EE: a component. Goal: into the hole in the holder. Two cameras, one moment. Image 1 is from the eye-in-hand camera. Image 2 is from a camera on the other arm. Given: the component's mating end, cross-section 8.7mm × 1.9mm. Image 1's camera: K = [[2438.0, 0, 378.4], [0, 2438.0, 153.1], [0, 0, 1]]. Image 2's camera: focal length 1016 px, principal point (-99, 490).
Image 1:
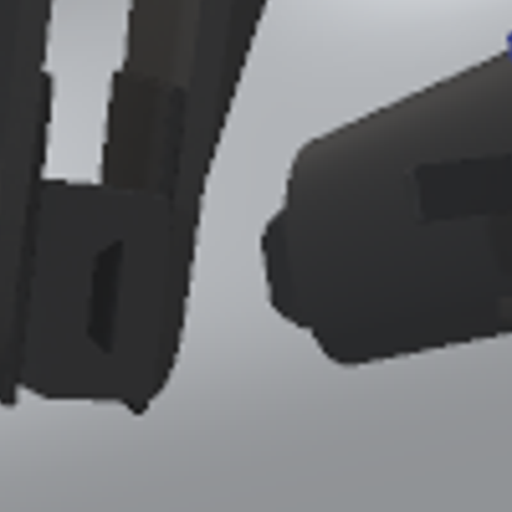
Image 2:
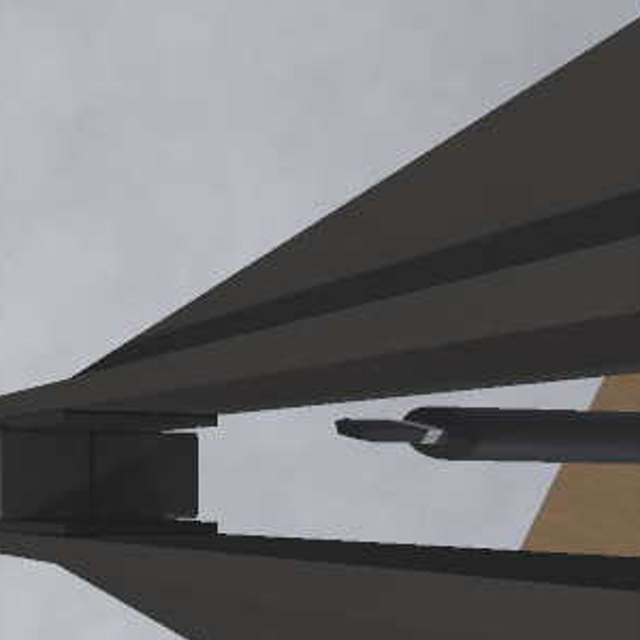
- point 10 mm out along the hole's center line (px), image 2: (232, 476)
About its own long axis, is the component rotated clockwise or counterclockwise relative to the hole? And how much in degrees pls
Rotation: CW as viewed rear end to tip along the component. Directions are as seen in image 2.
11.5° counterclockwise
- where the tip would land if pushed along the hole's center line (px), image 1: (177, 247)
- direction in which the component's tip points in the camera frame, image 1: [-0.37, 0.15, 0.92]
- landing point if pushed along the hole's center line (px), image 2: (178, 427)
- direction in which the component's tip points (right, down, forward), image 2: [-0.99, -0.02, -0.10]
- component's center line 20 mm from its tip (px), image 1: (381, 236)
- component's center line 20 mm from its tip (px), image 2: (505, 434)
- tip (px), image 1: (275, 271)
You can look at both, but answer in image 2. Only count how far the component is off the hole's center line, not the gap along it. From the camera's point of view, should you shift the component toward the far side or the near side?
The far side
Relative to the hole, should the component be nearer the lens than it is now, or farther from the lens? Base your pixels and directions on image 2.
Farther
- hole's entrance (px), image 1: (104, 296)
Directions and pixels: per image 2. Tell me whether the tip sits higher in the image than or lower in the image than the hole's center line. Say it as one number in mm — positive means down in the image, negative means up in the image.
-5.7
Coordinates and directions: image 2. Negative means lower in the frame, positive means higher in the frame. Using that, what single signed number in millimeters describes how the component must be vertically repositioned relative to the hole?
-5.7 mm
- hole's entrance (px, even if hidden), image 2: (158, 476)
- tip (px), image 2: (348, 430)
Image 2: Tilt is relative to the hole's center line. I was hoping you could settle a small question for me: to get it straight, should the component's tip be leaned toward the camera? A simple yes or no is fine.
Yes
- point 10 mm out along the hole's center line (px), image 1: (141, 308)
